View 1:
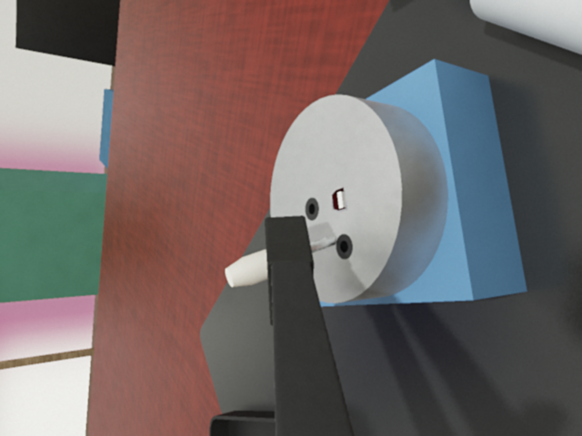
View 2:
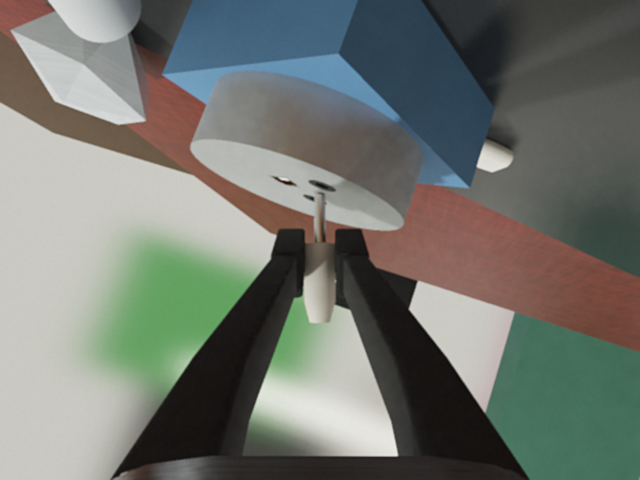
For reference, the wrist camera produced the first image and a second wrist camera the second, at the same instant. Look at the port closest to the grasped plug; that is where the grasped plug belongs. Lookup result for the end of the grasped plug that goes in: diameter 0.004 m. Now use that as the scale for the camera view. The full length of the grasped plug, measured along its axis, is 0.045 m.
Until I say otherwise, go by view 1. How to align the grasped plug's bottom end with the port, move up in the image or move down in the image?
Down
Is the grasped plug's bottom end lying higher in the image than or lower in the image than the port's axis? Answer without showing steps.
Higher
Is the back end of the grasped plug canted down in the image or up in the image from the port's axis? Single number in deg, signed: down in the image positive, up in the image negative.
16
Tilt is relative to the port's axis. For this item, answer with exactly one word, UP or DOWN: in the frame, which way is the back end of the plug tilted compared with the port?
DOWN
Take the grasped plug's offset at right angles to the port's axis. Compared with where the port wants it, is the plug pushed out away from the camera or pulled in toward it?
Pushed out
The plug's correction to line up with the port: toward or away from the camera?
Toward
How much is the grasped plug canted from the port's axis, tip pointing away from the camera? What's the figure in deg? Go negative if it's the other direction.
-11
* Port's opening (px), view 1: x=344, y=246
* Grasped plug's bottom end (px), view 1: x=334, y=239
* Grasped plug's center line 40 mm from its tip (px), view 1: x=241, y=273
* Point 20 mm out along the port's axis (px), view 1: x=302, y=248
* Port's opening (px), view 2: x=322, y=185
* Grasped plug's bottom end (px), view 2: x=319, y=193
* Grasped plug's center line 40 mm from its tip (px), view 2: x=319, y=308
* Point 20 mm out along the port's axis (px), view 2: x=302, y=240
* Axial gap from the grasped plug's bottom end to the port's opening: 1.7 mm
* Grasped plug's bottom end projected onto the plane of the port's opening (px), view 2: x=321, y=189
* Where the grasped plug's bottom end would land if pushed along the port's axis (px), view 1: x=337, y=239
